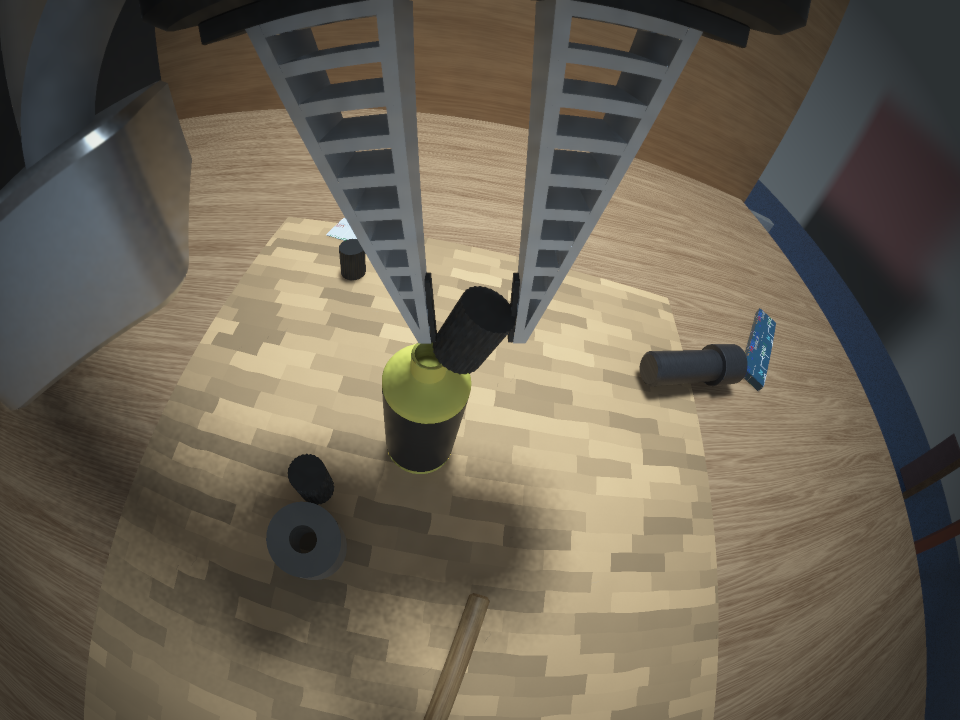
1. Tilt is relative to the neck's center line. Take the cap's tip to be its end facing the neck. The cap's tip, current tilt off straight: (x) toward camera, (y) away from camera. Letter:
x
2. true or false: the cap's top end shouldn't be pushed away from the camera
true
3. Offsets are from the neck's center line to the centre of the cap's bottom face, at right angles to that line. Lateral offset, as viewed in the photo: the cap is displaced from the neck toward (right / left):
Right
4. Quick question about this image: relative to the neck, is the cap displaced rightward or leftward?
It's displaced rightward.
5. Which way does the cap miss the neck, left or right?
right
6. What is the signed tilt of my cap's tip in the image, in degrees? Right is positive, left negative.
-16.1°
